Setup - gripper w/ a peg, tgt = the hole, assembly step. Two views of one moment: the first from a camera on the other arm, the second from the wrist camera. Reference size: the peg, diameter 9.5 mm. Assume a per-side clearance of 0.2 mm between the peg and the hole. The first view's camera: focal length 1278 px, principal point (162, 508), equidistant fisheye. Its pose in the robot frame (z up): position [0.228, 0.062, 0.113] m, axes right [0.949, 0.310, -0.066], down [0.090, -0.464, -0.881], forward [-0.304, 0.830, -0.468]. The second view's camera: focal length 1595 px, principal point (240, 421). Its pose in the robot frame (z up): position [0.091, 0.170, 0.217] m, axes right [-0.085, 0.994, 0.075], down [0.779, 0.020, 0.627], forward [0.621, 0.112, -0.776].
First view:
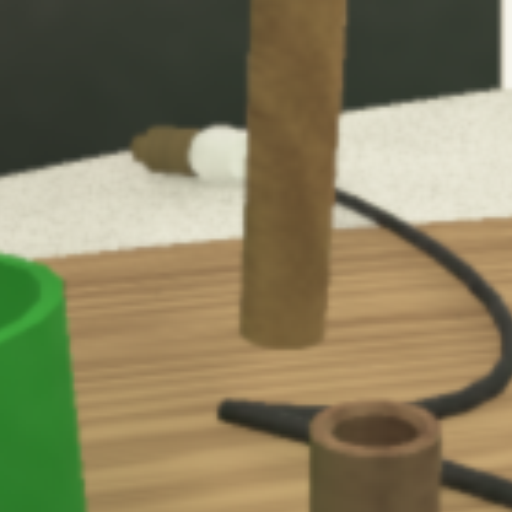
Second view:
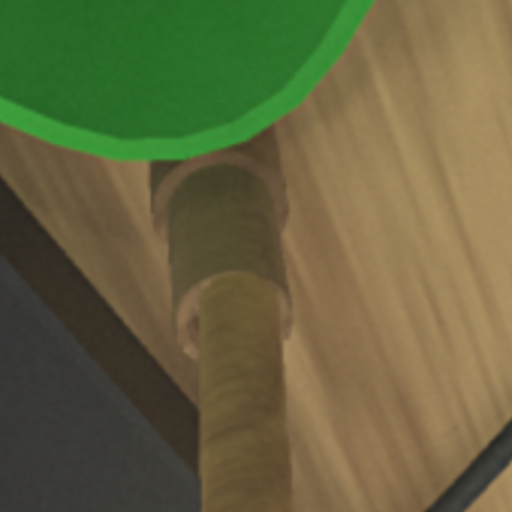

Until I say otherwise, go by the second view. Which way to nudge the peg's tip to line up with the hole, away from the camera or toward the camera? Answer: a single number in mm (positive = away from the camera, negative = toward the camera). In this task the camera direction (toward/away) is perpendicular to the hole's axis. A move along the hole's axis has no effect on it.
+10.3
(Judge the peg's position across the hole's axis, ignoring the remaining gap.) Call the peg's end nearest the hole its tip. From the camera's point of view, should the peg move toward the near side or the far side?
Toward the far side.
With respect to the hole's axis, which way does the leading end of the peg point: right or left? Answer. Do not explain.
right
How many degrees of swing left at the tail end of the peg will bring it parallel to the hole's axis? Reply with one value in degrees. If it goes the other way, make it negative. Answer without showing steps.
-3.0
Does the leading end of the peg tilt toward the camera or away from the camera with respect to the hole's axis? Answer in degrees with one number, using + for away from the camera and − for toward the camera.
-4.9
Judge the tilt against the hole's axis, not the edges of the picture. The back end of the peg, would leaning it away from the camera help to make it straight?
No
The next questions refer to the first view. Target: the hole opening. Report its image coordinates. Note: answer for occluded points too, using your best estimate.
(375, 424)
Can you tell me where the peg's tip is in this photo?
(282, 332)
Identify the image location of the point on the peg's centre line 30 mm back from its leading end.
(296, 65)
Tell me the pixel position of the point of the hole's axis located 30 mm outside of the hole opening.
(374, 163)
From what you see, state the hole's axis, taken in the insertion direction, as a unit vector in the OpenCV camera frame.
[0.07, 0.88, 0.47]
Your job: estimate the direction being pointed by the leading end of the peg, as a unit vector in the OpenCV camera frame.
[-0.01, 0.85, 0.52]
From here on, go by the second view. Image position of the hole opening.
(234, 323)
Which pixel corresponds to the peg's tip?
(238, 305)
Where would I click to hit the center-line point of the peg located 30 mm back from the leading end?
(247, 491)
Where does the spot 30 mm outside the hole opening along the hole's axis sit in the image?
(253, 478)
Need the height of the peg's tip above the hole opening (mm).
10.8 mm
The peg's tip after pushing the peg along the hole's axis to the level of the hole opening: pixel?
(232, 254)
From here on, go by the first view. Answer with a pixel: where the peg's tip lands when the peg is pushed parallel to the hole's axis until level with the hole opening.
(284, 421)
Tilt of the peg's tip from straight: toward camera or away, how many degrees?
Away, 3.1°
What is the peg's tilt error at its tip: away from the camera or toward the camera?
The tip is off by 3.1° away from the camera.
